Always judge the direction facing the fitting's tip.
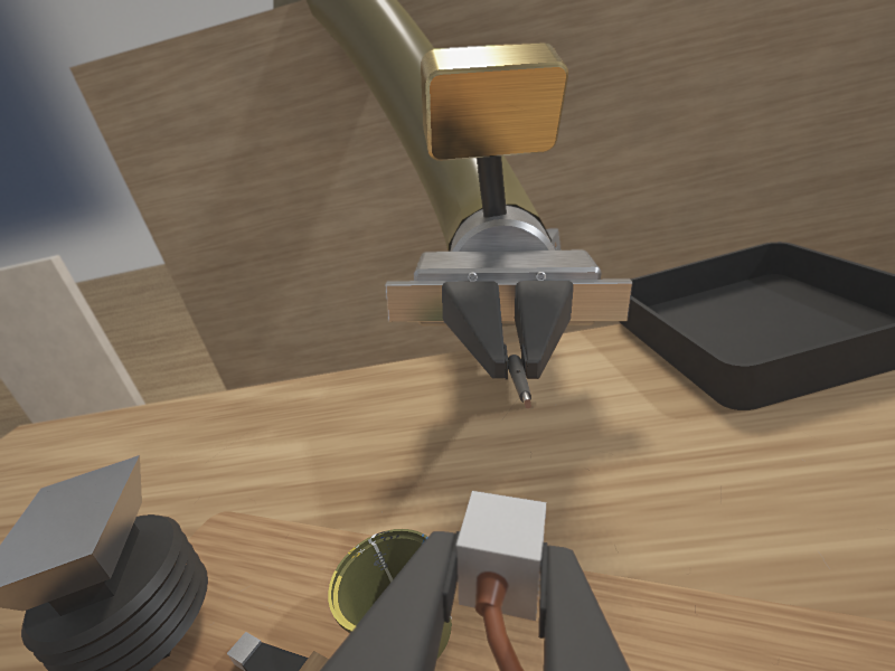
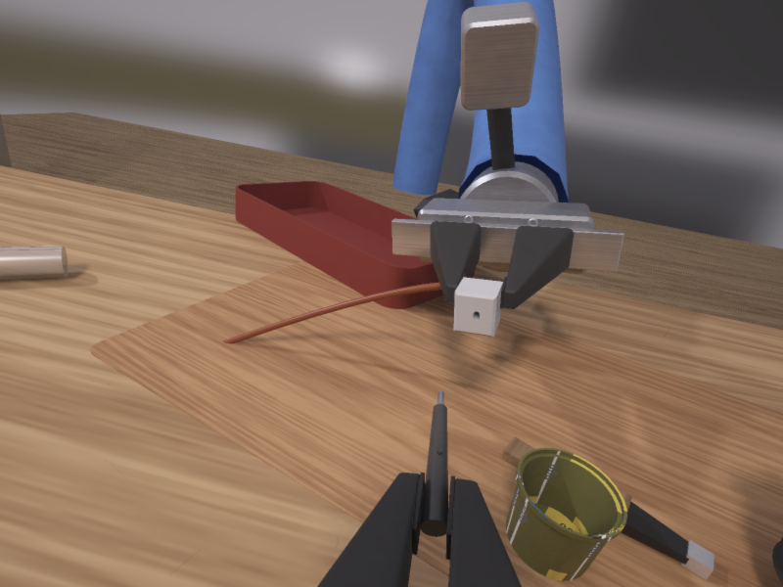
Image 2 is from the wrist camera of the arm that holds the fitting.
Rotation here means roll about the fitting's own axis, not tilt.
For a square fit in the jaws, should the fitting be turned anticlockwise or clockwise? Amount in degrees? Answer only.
Clockwise, 9°

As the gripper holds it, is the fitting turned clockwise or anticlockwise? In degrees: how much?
Anticlockwise, 9°
